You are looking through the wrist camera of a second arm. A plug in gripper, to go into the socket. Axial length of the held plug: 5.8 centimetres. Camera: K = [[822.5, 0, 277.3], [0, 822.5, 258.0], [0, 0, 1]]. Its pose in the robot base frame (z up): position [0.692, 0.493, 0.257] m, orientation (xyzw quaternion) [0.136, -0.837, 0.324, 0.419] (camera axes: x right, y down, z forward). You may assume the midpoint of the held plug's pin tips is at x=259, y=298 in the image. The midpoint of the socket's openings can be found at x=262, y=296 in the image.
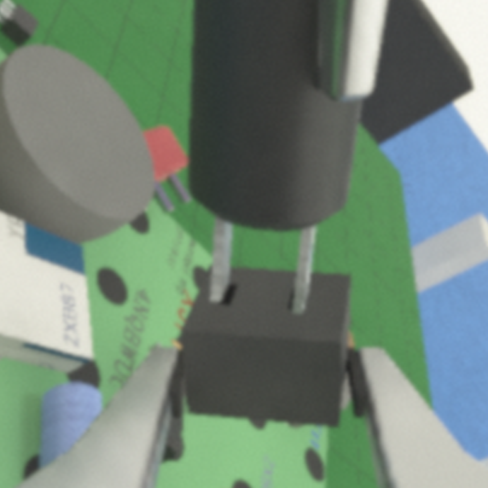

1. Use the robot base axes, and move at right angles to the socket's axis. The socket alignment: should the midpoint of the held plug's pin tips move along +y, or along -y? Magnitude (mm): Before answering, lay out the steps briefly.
Move right ≈ 0.4 mm, along [-0.61, 0.01, 0.79]
Move farther from the camera ≈ 18.0 mm, along [-0.27, -0.94, -0.19]
y: 0.4 × 0.01 + 18.0 × -0.94 = -16.9 mm
So: 16.9 mm -y

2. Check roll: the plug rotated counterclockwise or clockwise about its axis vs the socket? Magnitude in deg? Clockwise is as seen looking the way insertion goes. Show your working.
Across its leading end, its midline runs from x=214, y=291 to x=304, y=305
Matched to the socket, that would run from x=214, y=291 to x=304, y=305
So it's rolled about 0°
So: 0°

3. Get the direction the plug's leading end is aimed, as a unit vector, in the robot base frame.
[-0.68, 0.33, -0.65]

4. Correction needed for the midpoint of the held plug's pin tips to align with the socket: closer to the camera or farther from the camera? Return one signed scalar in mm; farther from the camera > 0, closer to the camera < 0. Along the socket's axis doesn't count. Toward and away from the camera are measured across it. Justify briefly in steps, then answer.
Leading end at x=259, y=298, socket at x=262, y=296
Gap along the axis ≈ 11.0 mm
Pushed straight in, it lands at x=261, y=355
Its miss has a component of 59.1 px closer to the camera
Scale that way ≈ 3.28 px/mm
Offset = 59.1 / 3.28 = 18.0 mm
So: 18.0

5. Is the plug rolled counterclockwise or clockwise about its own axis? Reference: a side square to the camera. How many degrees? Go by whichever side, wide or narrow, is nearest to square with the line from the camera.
7° clockwise

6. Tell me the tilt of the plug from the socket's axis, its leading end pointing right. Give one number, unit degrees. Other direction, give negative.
-5

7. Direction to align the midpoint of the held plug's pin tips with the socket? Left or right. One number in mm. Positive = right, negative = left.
0.4

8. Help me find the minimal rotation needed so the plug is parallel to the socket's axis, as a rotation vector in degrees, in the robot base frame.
[1, 5, 1]

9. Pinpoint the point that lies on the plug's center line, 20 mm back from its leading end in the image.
x=269, y=180

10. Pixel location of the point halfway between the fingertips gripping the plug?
x=293, y=58

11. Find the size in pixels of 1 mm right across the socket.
5.5

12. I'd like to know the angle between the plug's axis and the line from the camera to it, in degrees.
58

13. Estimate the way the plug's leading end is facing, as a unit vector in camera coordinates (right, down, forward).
[-0.08, 0.87, 0.48]

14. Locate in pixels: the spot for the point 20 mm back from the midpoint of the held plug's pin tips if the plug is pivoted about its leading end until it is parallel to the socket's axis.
x=256, y=180

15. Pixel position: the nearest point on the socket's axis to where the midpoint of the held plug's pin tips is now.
x=260, y=243
